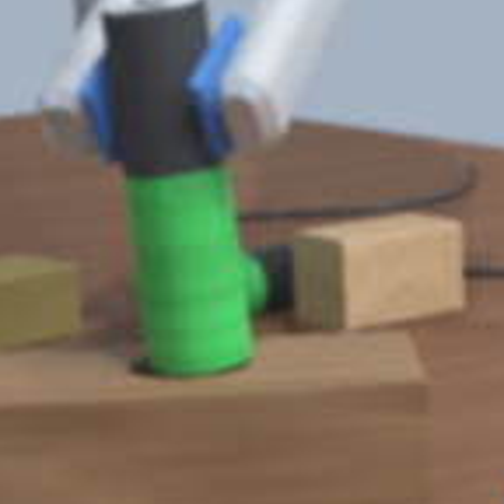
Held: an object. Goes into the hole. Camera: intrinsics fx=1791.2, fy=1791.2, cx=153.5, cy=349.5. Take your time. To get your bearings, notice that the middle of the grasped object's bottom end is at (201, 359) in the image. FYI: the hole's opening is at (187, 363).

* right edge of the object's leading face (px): (251, 352)
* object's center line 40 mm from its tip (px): (162, 77)
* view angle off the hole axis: 77°
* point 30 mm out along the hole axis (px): (174, 152)
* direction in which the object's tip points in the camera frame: [0.14, 0.95, 0.30]
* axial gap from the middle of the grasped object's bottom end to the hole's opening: 1 mm
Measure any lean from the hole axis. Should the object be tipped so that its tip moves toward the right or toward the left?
Its tip should move toward the left.
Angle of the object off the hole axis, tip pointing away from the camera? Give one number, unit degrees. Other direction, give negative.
4
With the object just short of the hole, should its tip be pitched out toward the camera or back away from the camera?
Out toward the camera
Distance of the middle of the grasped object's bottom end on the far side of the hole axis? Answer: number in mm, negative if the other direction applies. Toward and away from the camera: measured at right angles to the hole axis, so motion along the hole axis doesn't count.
-1
